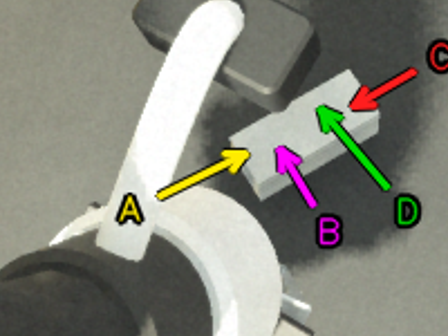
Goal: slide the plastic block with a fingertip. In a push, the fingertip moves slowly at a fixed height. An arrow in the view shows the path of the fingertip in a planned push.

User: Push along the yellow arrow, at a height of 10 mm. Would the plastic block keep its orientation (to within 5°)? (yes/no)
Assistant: yes
